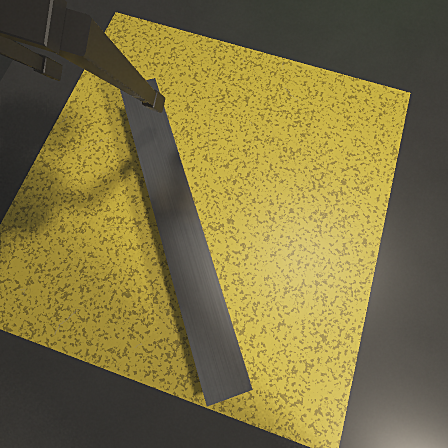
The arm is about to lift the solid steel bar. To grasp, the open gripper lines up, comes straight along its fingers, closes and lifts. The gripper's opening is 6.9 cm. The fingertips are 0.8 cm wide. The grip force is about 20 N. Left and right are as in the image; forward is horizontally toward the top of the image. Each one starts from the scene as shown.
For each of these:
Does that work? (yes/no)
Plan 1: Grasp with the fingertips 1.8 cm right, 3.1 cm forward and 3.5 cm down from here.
no
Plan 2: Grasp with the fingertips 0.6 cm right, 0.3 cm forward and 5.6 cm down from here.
no
